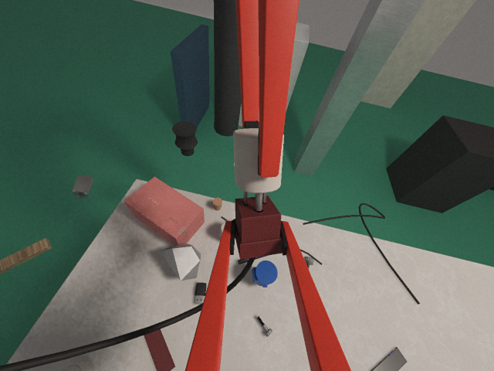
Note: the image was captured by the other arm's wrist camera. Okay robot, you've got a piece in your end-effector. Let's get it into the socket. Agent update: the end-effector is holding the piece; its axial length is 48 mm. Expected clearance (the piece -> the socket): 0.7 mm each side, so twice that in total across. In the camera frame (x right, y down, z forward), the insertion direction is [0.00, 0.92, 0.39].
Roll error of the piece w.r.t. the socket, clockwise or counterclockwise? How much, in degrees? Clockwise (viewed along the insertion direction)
0°
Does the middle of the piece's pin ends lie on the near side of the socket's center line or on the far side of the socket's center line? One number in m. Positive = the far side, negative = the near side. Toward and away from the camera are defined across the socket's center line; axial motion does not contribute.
0.000
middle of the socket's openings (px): (256, 205)
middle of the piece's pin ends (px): (256, 205)
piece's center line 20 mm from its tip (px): (256, 177)
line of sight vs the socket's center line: 61°
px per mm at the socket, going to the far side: 0.7
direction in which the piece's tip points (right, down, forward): [0.00, 0.92, 0.39]
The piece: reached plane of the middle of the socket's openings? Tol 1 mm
yes
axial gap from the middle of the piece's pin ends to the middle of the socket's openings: 0.000 m
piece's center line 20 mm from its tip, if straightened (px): (256, 177)
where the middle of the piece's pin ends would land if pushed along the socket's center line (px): (256, 205)
